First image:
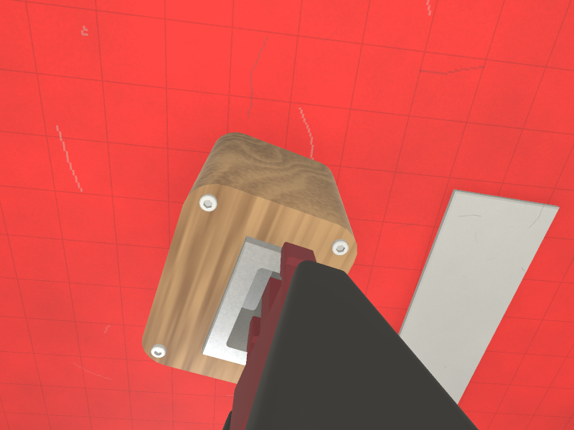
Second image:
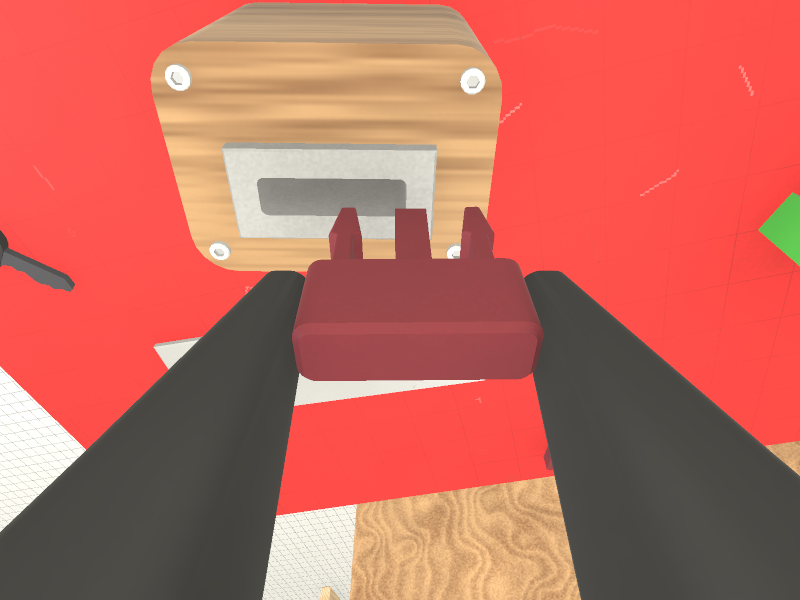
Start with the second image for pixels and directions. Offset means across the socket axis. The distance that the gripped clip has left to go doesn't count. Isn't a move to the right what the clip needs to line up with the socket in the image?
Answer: No
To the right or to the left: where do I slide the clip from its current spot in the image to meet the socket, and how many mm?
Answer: To the left, 14.8 mm
